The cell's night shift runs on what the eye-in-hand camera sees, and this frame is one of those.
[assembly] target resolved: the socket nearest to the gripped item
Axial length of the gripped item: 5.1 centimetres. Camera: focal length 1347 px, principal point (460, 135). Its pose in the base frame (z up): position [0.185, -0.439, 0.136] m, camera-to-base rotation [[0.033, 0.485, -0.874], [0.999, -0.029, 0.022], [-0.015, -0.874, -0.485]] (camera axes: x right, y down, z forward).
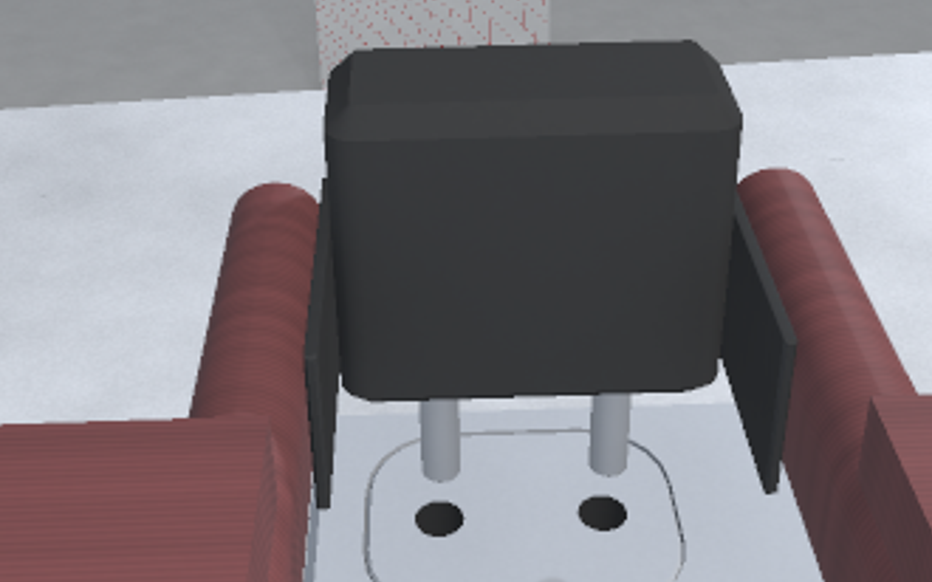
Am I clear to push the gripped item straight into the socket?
Yes. It's lined up and straight, so slide it straight in.
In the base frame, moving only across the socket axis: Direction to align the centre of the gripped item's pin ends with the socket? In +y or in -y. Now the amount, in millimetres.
0 mm
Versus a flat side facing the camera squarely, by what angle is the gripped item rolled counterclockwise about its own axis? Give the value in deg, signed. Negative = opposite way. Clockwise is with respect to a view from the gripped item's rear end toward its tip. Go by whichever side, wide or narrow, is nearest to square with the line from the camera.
5
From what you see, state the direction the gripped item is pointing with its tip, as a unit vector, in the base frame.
[0.00, 0.00, -1.00]
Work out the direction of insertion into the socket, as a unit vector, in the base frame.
[0.00, 0.00, -1.00]
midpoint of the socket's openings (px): (521, 515)
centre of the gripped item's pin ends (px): (524, 469)
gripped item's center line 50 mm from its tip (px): (529, 76)
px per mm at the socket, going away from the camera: 6.3
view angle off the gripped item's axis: 47°
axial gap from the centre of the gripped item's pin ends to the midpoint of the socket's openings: 7 mm
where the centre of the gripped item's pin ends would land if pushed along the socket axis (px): (524, 514)
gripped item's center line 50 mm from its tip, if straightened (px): (529, 75)
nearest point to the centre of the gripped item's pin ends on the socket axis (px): (521, 470)
